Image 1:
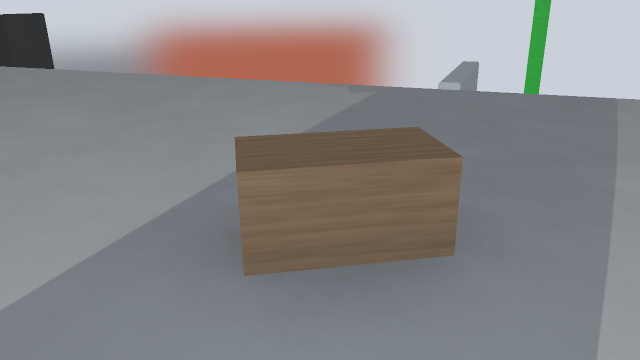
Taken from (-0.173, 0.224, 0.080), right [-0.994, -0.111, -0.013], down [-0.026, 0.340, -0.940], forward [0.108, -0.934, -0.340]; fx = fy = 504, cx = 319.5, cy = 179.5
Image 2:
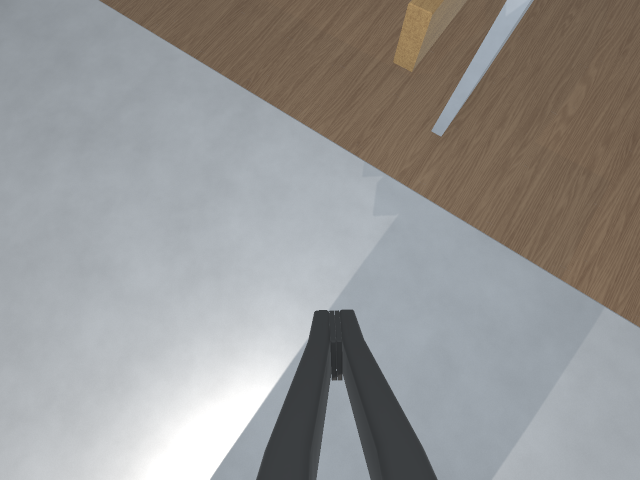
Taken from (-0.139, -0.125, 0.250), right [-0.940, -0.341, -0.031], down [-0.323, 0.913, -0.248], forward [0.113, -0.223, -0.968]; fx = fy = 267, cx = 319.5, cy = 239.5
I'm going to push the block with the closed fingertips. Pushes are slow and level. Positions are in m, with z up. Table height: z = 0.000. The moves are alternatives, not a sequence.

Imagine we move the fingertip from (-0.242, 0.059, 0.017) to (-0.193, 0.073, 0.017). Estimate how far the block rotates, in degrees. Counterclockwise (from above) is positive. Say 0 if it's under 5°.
-11

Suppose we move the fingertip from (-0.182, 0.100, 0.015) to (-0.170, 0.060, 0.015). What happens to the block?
It slides, and turns counterclockwise by about 15° (seen from above).

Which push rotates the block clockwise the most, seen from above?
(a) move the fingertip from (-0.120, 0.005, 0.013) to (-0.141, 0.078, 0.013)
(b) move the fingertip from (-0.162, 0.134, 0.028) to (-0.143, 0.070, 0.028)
(b)
